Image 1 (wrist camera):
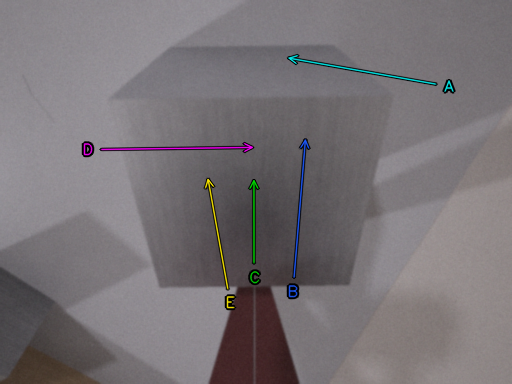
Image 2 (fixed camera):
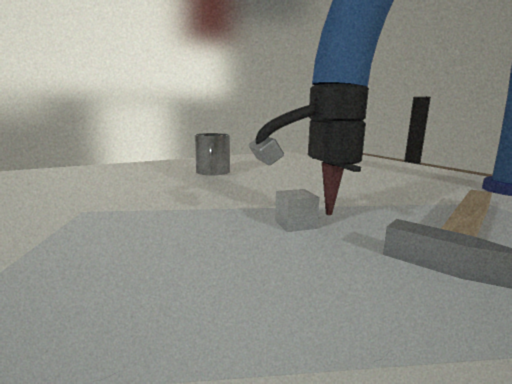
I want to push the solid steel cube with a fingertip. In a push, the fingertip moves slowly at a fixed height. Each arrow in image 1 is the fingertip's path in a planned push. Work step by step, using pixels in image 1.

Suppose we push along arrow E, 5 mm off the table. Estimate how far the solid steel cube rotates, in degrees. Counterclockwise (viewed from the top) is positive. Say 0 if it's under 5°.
Center of mass: [253, 157]
Path: [227, 288] to [208, 179]
Looking along the push, its line passes 15 mm left of the center of mass.
Pushing on the left turns it clockwise.
Answer: -7
